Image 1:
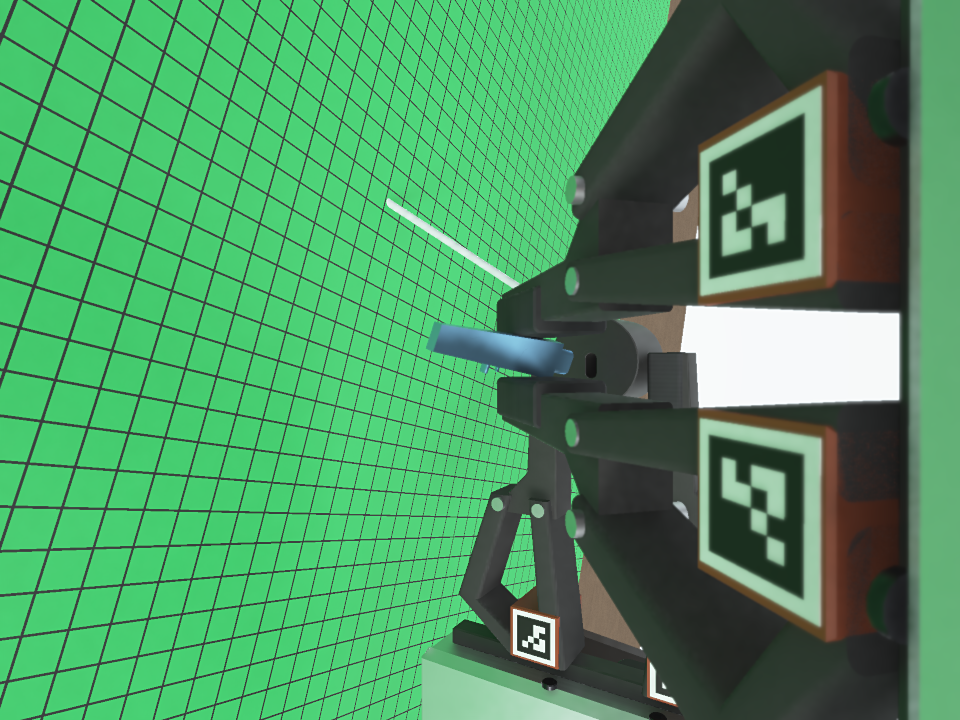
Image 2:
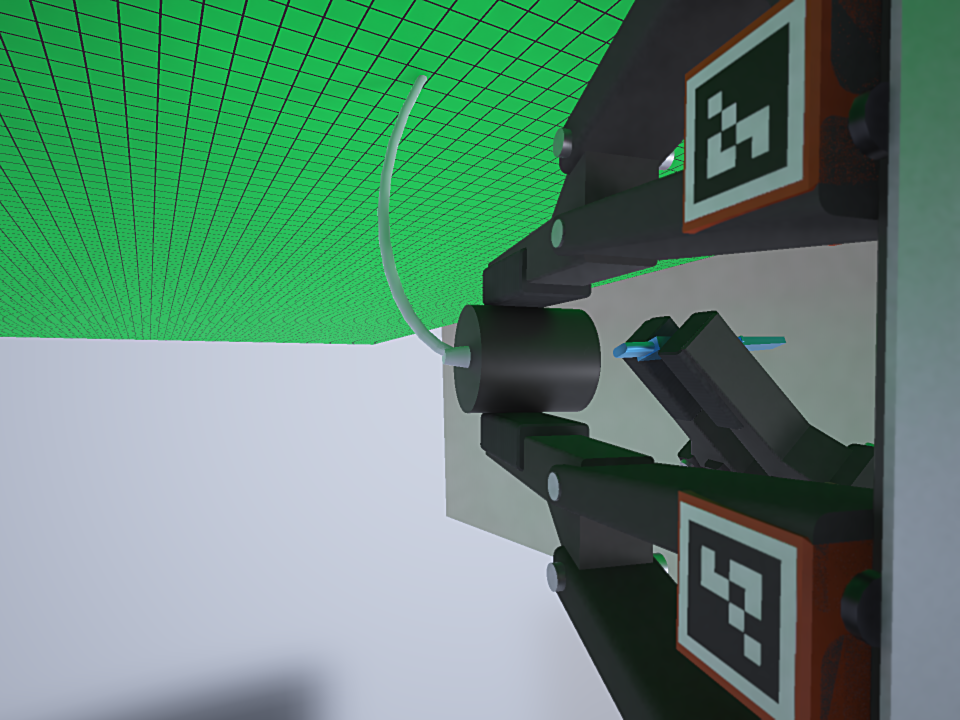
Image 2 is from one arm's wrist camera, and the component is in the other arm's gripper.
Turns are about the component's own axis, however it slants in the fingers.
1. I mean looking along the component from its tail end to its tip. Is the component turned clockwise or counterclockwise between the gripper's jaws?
clockwise
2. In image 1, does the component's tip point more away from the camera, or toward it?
away
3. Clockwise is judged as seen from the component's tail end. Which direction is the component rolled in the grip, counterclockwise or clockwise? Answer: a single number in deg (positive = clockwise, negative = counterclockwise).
19
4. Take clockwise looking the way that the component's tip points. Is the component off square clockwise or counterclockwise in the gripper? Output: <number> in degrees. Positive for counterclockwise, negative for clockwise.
-19
